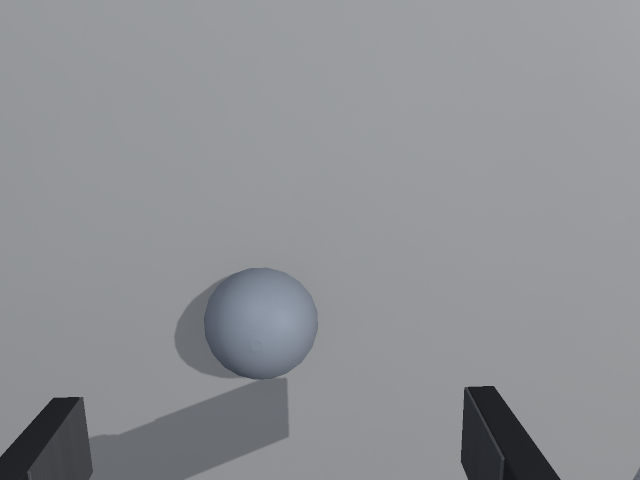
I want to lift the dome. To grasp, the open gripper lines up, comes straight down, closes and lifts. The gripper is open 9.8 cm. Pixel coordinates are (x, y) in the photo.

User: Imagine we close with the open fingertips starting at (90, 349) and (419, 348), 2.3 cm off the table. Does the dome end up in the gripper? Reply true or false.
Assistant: false
